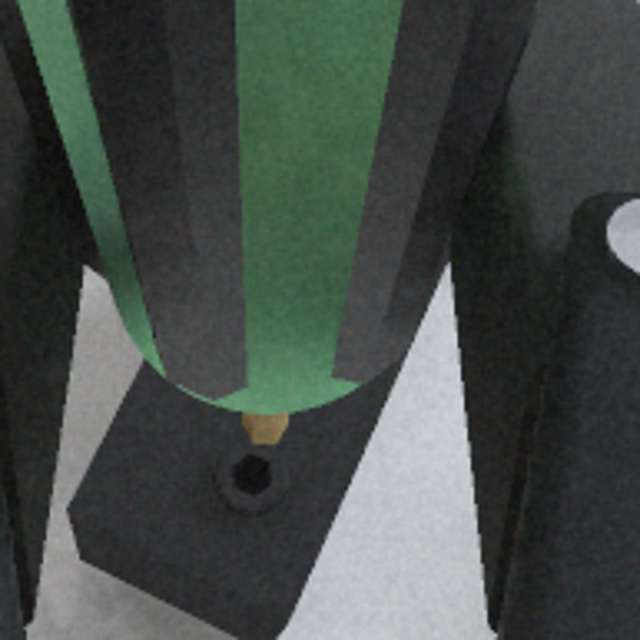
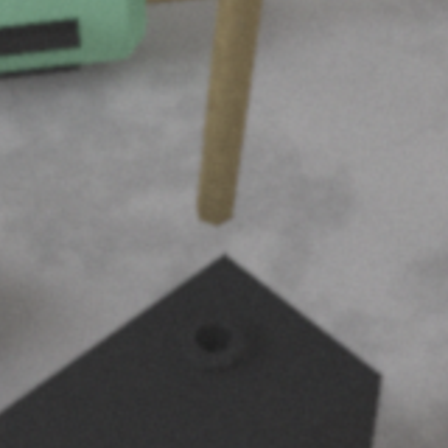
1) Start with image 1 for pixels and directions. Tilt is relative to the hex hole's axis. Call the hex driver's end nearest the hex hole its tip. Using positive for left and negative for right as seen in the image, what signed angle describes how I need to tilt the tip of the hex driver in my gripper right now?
3°

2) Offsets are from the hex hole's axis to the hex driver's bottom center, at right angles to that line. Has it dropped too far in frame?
No

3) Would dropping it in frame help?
Yes

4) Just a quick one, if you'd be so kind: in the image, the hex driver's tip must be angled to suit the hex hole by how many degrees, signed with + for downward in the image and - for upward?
+2°

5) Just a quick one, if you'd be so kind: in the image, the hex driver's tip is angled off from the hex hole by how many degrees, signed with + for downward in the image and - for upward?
-2°

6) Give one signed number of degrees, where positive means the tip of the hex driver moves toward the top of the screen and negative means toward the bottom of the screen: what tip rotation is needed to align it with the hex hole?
-2
